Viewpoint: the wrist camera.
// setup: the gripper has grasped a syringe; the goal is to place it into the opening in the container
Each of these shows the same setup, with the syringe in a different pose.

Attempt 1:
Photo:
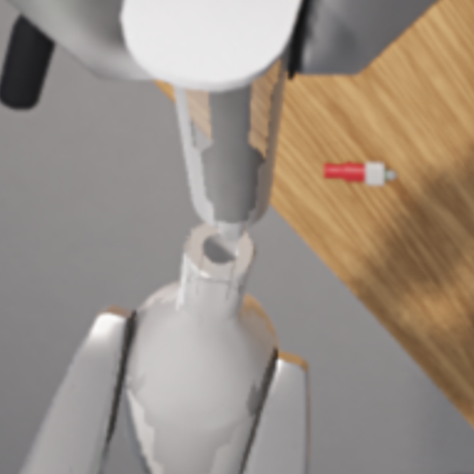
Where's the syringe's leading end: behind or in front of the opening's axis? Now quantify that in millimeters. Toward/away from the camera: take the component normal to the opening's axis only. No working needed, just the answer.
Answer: behind, 0.3 mm
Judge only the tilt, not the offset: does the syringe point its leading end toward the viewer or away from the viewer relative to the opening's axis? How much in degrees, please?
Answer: away, 17.6°
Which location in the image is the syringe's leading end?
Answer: (232, 229)
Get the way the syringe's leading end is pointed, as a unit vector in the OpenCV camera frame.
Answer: [-0.04, 0.14, 0.99]

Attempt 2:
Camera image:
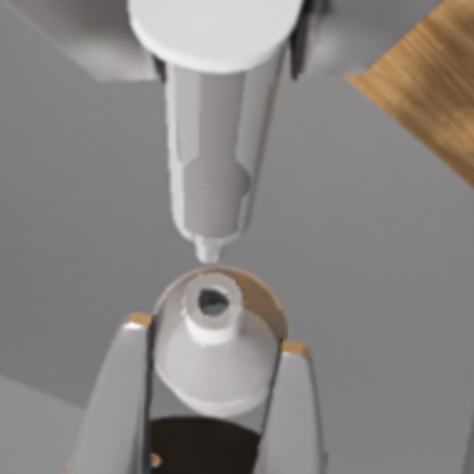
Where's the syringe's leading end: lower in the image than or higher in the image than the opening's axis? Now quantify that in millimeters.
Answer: higher, 3.1 mm
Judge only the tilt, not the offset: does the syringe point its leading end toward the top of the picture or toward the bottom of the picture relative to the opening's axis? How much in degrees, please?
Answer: down, 3.7°
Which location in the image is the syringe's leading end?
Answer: (210, 251)
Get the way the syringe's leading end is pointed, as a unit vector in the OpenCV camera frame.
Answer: [-0.09, 0.20, 0.98]

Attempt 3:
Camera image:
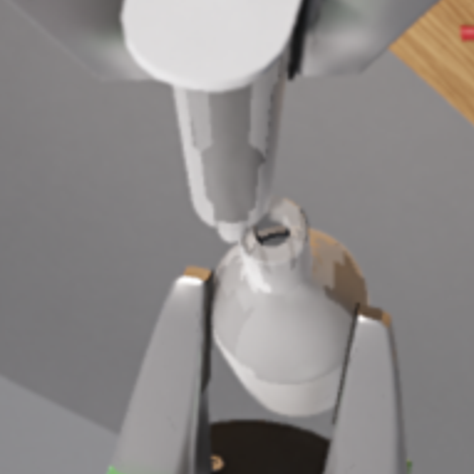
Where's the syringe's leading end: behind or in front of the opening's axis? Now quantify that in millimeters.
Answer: behind, 1.8 mm
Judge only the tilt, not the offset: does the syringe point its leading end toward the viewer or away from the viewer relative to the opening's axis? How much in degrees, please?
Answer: away, 6.6°
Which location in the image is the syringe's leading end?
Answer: (232, 229)
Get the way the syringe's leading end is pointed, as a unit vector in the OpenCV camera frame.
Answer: [-0.04, 0.14, 0.99]
